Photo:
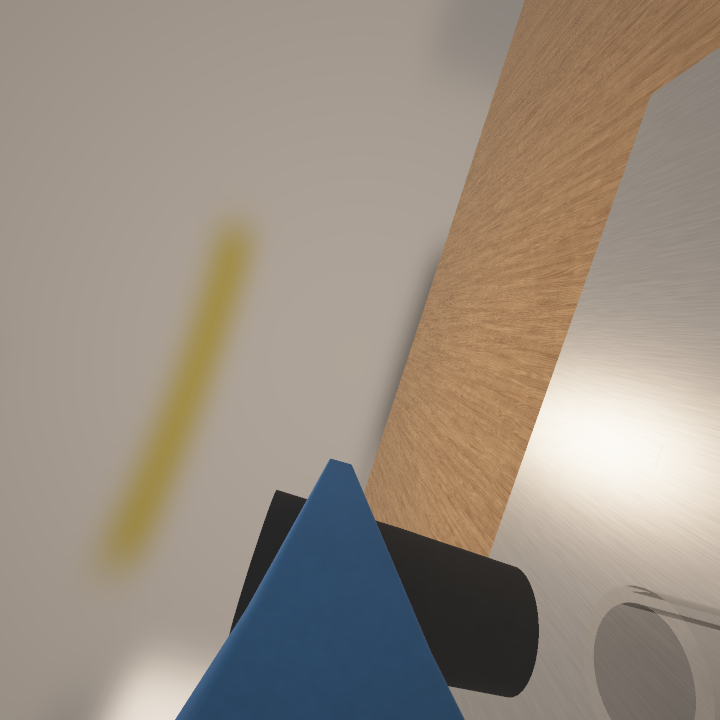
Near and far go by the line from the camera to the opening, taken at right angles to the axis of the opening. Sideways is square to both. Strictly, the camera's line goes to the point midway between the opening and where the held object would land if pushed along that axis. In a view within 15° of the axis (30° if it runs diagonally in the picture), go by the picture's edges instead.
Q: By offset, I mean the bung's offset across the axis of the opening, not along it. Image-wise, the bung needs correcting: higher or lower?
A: Lower
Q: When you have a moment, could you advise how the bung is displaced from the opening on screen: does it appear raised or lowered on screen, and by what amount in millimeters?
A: Raised, 2 mm
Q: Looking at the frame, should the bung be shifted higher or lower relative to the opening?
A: Lower
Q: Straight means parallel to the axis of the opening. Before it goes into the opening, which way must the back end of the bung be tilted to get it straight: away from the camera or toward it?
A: The back end must be tilted 2° toward the camera.
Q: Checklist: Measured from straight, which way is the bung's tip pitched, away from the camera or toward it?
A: The tip is pitched 2° toward the camera.
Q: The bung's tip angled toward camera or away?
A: toward
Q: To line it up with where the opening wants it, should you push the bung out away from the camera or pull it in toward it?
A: Push out
